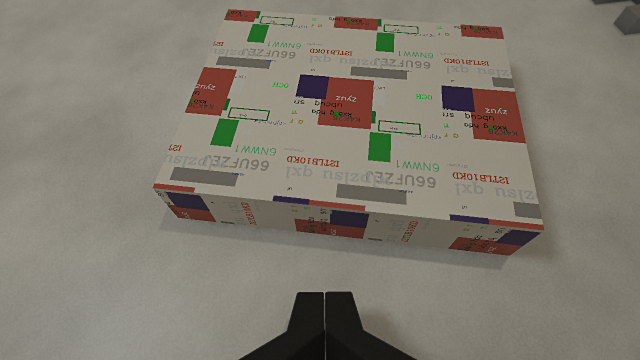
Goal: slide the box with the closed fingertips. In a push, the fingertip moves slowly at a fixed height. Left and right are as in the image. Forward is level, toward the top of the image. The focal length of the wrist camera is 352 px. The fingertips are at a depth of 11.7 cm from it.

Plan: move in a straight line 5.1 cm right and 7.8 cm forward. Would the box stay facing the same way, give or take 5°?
No

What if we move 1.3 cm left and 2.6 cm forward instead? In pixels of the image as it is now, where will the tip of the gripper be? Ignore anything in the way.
[288, 234]

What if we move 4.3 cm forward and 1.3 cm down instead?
[324, 207]

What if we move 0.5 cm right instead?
[340, 307]
